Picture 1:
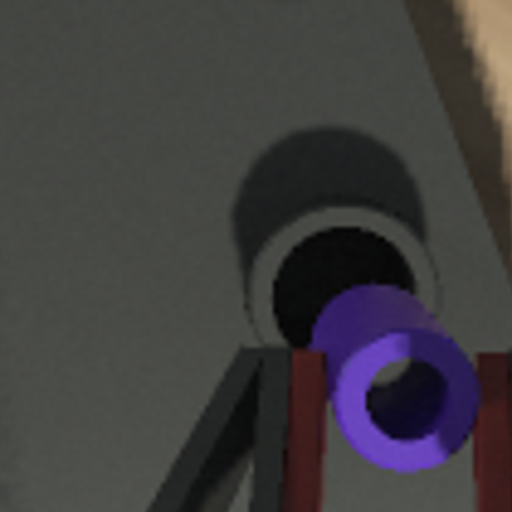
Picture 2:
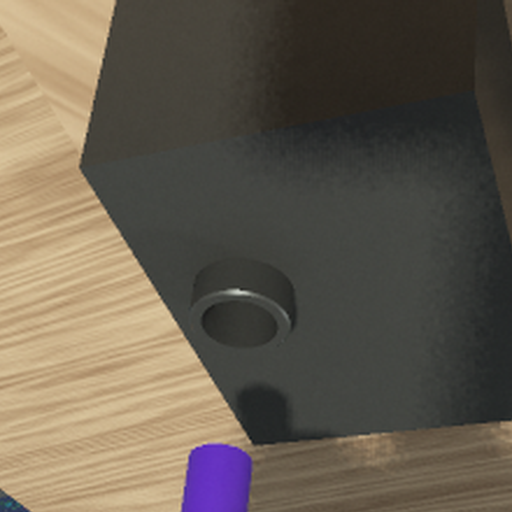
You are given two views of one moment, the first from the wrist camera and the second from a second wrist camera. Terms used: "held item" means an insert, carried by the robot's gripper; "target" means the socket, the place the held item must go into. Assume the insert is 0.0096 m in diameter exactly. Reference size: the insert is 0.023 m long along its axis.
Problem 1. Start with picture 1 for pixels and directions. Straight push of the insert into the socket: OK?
Yes. It's lined up and straight, so guide it straight in.
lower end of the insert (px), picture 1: [375, 347]
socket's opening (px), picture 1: [345, 298]
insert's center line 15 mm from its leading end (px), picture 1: [396, 381]
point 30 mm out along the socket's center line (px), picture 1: [382, 354]
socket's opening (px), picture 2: [239, 325]
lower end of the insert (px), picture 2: [220, 460]
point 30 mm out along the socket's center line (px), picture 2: [217, 490]
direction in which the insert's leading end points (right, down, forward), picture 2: [0.11, -0.89, 0.44]
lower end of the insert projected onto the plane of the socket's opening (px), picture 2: [239, 323]
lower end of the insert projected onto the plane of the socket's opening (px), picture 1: [345, 302]
